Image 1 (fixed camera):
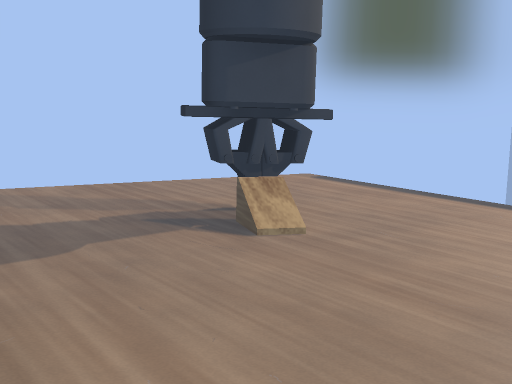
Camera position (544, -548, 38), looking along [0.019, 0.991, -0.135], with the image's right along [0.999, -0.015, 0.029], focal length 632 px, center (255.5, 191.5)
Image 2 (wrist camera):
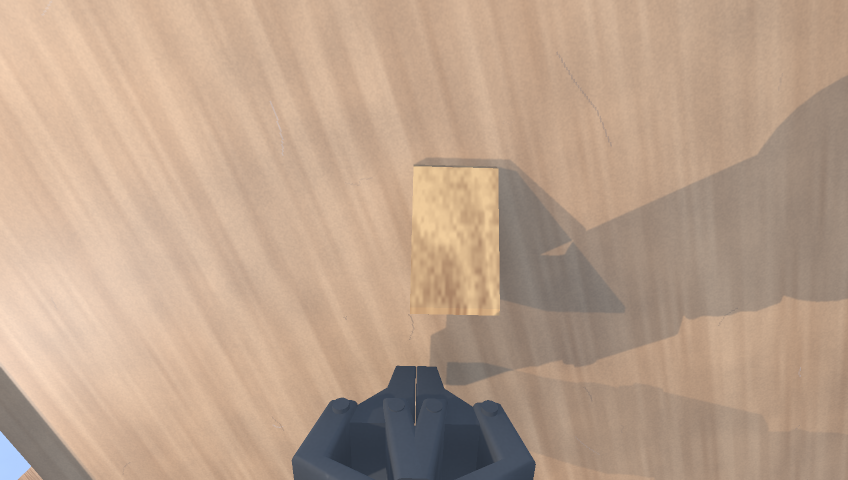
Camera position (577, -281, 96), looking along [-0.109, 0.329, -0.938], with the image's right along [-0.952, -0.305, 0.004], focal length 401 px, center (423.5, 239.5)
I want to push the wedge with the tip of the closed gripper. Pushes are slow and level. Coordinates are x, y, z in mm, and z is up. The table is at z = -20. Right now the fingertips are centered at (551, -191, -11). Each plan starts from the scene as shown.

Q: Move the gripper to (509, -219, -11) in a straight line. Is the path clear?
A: Yes

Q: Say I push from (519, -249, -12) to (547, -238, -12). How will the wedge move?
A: It slides, and turns clockwise by about 20° (seen from above).

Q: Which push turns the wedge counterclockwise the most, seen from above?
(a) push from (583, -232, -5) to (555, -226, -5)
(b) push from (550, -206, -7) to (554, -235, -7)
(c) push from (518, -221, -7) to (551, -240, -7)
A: (a)

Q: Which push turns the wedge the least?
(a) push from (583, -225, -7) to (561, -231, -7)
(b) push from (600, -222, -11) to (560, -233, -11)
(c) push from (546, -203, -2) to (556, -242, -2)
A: (c)

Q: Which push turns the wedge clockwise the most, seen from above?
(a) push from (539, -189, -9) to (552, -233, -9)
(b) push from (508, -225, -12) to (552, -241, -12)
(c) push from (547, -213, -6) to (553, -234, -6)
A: (b)

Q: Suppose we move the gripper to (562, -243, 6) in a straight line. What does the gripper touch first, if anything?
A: The wedge

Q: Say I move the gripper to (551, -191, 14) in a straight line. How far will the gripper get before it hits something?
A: All the way
